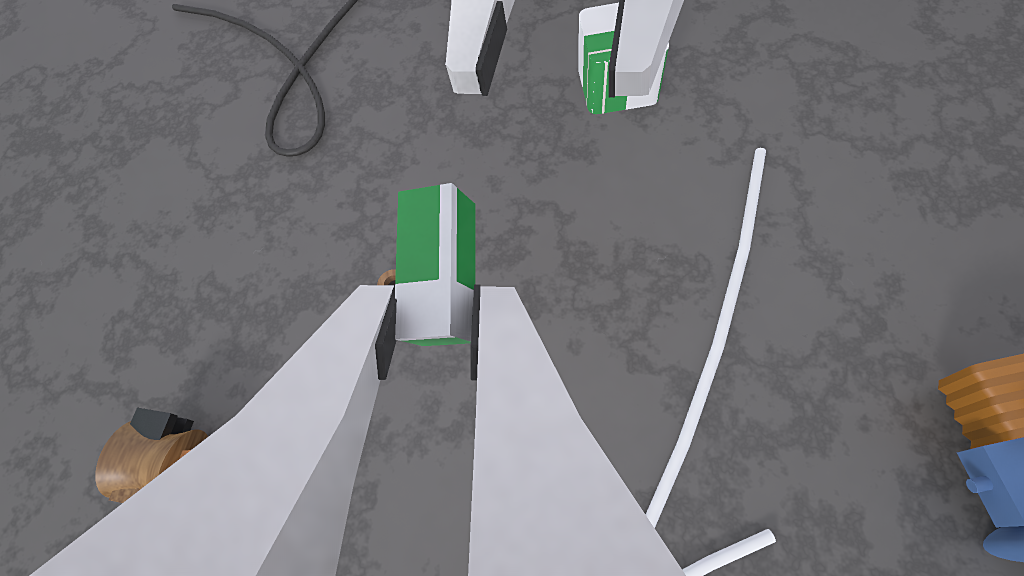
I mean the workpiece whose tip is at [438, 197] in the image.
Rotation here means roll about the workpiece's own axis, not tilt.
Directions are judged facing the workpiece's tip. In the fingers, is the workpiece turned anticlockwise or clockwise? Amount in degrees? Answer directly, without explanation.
22° clockwise
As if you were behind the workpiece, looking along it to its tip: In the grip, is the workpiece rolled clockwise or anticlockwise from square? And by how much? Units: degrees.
22° anticlockwise
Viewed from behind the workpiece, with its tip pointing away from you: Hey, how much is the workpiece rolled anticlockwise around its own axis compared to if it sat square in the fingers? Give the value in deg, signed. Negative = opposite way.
22
